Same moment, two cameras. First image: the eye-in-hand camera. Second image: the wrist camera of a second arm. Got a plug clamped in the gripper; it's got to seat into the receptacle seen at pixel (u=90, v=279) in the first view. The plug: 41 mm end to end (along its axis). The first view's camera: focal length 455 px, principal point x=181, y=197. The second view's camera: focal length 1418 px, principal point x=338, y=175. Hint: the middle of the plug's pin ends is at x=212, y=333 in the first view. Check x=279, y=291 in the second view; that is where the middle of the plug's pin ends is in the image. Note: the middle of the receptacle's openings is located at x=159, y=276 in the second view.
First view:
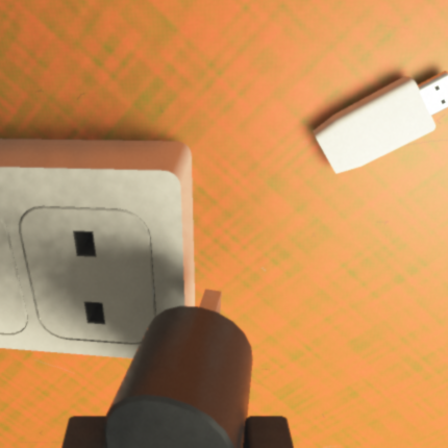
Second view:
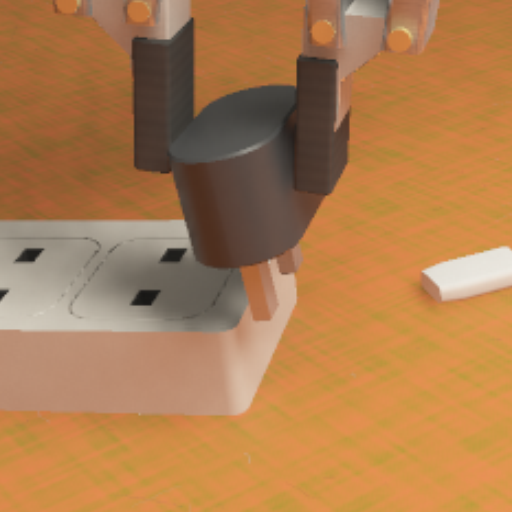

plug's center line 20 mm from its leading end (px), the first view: x=194, y=394
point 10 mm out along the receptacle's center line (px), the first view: x=77, y=304
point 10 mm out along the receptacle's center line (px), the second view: x=153, y=237
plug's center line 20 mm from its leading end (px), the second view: x=259, y=209
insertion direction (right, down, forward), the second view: [0.09, 0.92, 0.38]
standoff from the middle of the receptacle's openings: 2.8 mm
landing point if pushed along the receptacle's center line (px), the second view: x=281, y=302
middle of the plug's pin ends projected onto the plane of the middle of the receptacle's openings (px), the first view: x=212, y=325

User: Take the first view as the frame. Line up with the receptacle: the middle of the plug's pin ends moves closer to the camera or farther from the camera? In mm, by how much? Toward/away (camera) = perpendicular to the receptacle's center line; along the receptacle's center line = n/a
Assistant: 2.6 mm closer

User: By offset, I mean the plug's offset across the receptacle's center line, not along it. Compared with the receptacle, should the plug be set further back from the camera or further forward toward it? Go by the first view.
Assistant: Further forward

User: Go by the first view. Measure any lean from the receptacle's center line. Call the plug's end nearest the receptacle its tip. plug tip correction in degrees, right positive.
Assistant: -6.6

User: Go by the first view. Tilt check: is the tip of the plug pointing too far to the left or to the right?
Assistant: right

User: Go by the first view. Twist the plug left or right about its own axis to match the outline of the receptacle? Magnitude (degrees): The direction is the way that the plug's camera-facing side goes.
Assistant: 2.0 deg left

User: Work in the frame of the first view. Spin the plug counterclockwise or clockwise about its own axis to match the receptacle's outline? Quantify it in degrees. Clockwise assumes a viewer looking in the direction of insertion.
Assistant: 2.0 deg counterclockwise

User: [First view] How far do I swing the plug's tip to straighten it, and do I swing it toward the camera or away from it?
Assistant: 1.9°, away from the camera

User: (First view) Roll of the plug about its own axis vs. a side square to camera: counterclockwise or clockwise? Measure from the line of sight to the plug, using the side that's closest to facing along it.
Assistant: counterclockwise
